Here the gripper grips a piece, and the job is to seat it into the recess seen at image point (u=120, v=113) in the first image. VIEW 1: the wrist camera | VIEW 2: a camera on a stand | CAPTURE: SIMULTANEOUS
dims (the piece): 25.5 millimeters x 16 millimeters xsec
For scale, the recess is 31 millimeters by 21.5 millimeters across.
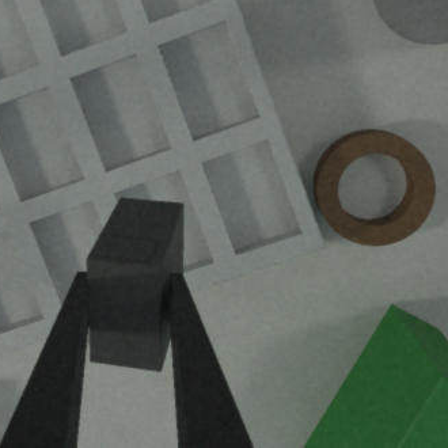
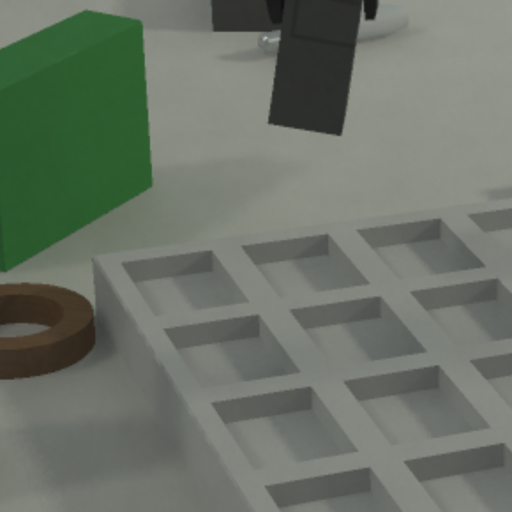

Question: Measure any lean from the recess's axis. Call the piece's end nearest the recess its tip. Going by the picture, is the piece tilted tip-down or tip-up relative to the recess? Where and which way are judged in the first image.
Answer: tip-up
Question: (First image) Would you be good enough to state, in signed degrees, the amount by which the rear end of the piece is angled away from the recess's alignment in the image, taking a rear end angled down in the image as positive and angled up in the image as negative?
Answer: +9°
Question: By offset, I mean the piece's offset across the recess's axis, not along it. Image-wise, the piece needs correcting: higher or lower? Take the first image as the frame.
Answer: Higher
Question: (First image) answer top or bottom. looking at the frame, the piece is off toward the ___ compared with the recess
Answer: bottom
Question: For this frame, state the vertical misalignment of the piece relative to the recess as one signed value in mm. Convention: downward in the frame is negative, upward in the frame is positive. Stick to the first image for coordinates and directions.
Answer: -27.3 mm
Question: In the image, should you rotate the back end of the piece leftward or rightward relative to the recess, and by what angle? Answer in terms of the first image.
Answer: Rightward, 9°
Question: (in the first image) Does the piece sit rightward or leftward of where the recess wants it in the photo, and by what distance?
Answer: Rightward, 11.1 mm
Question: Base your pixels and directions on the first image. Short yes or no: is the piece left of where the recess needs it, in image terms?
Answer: No
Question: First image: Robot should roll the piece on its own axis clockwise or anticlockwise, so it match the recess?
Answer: anticlockwise
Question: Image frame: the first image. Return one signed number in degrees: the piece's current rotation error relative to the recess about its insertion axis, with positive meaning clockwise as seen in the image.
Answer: 21
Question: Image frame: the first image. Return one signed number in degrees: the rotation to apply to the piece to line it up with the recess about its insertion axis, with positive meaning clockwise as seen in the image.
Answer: -21
